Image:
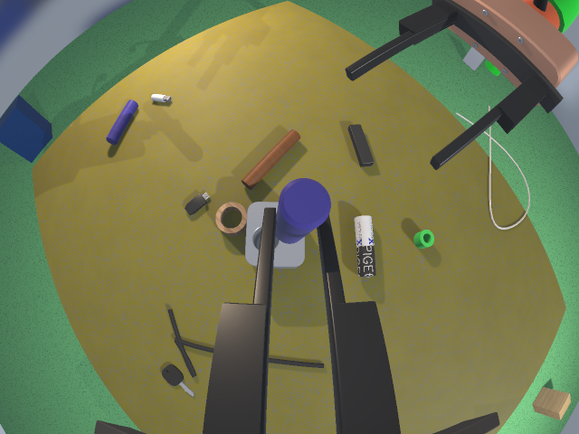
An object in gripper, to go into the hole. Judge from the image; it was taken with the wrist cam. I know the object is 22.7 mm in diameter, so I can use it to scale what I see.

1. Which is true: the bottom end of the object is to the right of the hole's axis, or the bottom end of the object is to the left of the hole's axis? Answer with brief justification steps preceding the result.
Bottom at (289, 229), hole at (265, 238)
Gap along the axis ≈ 60.0 mm
Pushed straight in, it lands at (287, 241)
Its miss has a component of 21.8 px to the right
Scale that way ≈ 1.0 px/mm
Offset = 21.8 / 1.0 = 21.8 mm
Answer: Right
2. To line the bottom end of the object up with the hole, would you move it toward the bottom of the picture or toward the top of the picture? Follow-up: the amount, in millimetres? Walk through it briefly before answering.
Bottom at (289, 229), hole at (265, 238)
Gap along the axis ≈ 60.0 mm
Pushed straight in, it lands at (287, 241)
Its miss has a component of 2.7 px toward the bottom of the picture
Scale that way ≈ 0.98 px/mm
Offset = 2.7 / 0.98 = 2.8 mm
Answer: Up, 2.8 mm
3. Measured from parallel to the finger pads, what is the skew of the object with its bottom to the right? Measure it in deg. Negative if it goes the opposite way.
-5
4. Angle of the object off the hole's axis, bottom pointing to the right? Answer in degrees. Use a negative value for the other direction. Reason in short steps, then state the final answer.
Bottom at (289, 229)
50 mm back along its center line: (297, 216)
If it were straight, that would be at (292, 210)
The difference has a component of 4.9 px to the right
At about 1.83 px/mm, that's 4.9 / 1.83 = 2.7 mm
Its top leans asin(2.7 / 50) = 3° that way, so its bottom points to the left
Answer: -3
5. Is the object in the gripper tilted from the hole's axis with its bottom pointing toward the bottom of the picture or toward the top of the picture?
Up
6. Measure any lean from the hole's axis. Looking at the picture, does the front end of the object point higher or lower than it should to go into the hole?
higher
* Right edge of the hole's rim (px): (278, 238)
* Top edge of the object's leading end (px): (289, 217)
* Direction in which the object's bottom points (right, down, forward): [-0.09, 0.19, 0.98]
